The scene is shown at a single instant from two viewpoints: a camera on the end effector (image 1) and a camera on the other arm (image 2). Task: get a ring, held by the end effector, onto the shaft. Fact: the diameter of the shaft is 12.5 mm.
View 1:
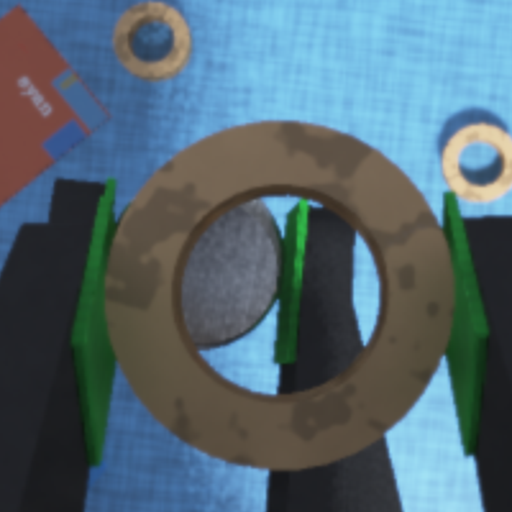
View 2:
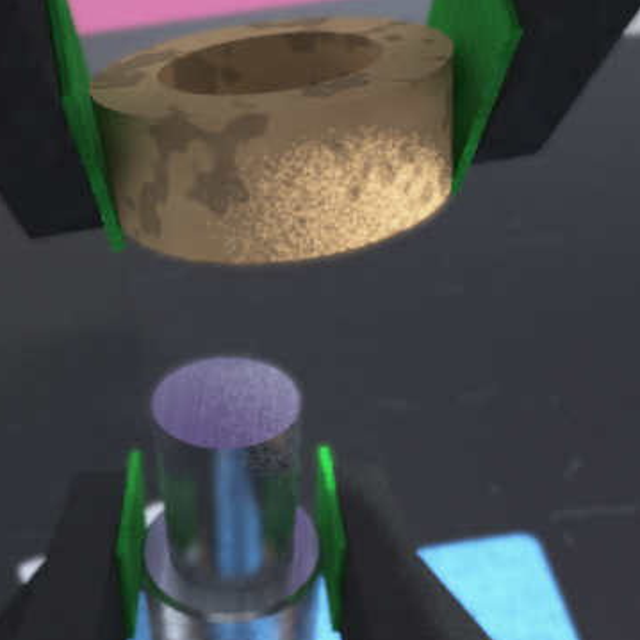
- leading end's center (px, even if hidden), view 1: [280, 294]
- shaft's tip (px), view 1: [206, 271]
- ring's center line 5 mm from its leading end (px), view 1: [280, 293]
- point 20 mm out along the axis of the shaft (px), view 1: [220, 285]
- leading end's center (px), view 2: [284, 192]
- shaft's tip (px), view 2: [226, 400]
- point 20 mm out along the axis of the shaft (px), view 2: [217, 169]
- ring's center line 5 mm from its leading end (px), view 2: [275, 119]
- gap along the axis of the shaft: 18.4 mm
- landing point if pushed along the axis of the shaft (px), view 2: [280, 401]
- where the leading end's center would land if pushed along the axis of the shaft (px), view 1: [257, 279]

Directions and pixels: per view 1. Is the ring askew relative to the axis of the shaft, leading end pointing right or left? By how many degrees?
right, 6 degrees

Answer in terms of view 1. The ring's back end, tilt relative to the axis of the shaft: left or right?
left

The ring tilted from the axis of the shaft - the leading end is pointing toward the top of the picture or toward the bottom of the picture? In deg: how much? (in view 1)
down, 5 degrees

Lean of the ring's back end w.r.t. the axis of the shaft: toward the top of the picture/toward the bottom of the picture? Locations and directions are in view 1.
up

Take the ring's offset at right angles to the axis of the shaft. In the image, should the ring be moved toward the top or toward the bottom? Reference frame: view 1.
Top
